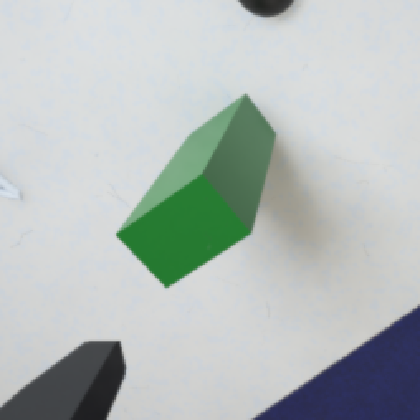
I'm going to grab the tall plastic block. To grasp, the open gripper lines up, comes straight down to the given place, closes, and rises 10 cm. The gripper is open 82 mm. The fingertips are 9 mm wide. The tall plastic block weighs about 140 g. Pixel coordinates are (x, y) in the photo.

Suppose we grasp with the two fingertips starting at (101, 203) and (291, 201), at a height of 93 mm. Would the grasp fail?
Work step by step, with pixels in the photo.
Way in: clear.
The fingers overlap it by 37 mm from their tips.
Width at the pads: 50 mm
Once gripped, the pads press on it head-on.
Weight: about 140 g
Center of mass: (213, 173), 3 mm horizontally from the middle of where it's gripped
The pads can hold that.
Answer: No
